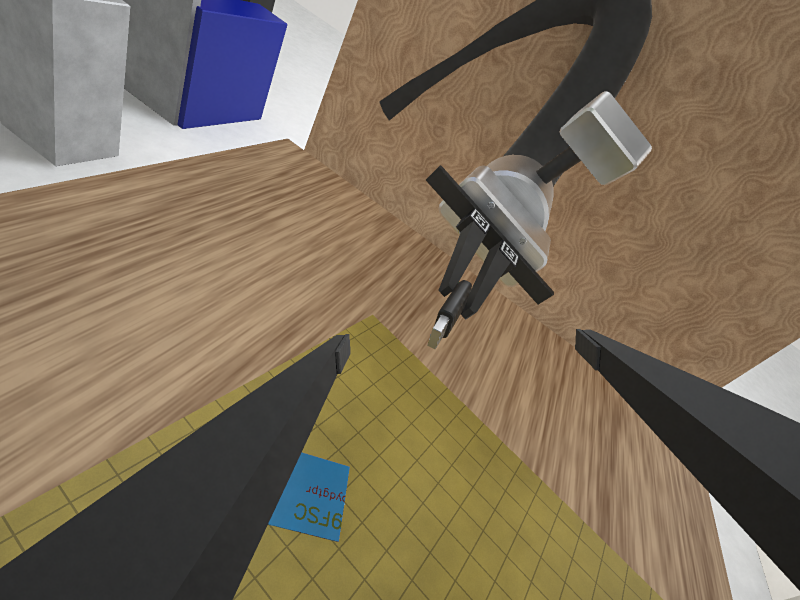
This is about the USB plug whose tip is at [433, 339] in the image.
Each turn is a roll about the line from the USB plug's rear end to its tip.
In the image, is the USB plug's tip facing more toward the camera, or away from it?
Toward

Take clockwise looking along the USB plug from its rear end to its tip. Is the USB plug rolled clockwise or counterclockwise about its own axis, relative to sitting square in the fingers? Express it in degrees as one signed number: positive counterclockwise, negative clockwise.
-29.5

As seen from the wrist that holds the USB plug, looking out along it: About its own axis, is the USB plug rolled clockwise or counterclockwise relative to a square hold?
Clockwise
